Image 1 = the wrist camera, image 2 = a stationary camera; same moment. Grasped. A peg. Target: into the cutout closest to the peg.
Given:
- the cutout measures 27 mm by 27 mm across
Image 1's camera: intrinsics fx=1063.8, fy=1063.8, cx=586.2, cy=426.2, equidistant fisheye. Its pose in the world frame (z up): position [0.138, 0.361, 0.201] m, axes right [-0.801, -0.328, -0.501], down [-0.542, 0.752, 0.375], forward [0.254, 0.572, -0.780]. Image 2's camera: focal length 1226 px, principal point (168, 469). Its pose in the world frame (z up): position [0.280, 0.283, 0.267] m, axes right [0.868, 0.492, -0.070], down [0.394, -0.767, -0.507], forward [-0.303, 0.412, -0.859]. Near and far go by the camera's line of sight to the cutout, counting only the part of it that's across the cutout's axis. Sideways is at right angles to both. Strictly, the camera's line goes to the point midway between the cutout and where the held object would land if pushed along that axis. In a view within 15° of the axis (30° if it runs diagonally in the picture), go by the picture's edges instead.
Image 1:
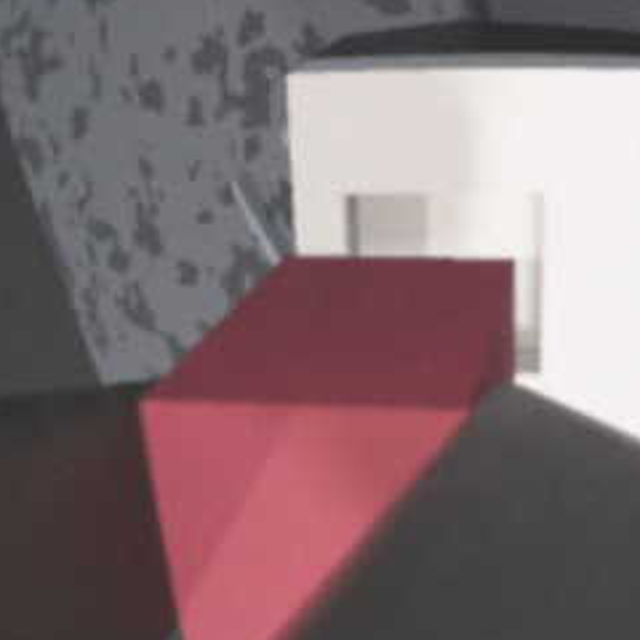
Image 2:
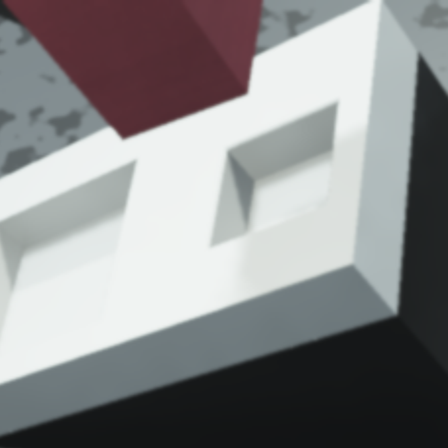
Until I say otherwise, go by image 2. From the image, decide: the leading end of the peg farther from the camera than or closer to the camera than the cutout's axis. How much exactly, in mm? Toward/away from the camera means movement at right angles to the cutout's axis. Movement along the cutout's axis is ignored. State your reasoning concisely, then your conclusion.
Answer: Image 2: tip at (193, 65), cutout at (272, 174)
Image 1: tip at (402, 365), cutout at (445, 286)
Let g be the gap along the axis, d the offset away from image 2's camera, and s the offset to the right in image 2
s ≈ 2.1 mm
In image 2 it looks 23.6 mm out along the axis: 0.83 g + 0.56 d = 23.6
In image 1 it looks -3.2 mm across the axis (right is positive): 0.71 d - 0.7 s = -3.2
Solving: g = 30.1 mm, d = -2.4 mm
=> closer, 2.4 mm

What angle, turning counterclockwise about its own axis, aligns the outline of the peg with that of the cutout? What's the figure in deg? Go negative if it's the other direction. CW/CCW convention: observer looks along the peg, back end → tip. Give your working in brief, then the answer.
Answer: Across its tip, its midline runs from (133, 89) to (257, 40)
Matched to the cutout, that would run from (133, 89) to (257, 40)
So it's rolled about 0°
=> 0

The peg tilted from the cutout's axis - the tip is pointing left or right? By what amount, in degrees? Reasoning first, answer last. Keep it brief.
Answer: Tip at (193, 65)
10 mm back along its center line: (163, 24)
If it were straight, that would be at (159, 25)
The difference has a component of 3.5 px right
At about 5.95 px/mm, that's 3.5 / 5.95 = 0.6 mm
Its back end leans asin(0.6 / 10) = 3° that way, so its tip points left
=> left, 3°

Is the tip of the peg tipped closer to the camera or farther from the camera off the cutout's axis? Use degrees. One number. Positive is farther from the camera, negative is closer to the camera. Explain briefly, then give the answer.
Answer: If it were straight, the peg would be seen about 62° from end-on
It's seen about 58° from end-on
Its back end leans 62 - 58 = 4° closer to the camera, so its tip points farther from the camera
=> 4

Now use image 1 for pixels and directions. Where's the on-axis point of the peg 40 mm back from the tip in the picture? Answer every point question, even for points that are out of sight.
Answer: (313, 552)

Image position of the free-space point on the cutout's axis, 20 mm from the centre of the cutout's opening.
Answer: (435, 340)

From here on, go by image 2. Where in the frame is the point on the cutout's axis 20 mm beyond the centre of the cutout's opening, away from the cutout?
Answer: (213, 106)

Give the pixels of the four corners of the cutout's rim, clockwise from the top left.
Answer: (225, 148), (337, 99), (325, 203), (207, 248)

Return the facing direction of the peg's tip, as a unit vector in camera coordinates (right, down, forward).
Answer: [0.54, 0.47, 0.70]

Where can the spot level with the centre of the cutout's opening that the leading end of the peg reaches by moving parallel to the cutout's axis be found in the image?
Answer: (284, 172)

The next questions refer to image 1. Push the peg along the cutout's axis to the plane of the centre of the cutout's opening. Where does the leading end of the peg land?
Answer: (423, 281)

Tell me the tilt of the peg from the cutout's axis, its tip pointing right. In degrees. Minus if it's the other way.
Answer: 5
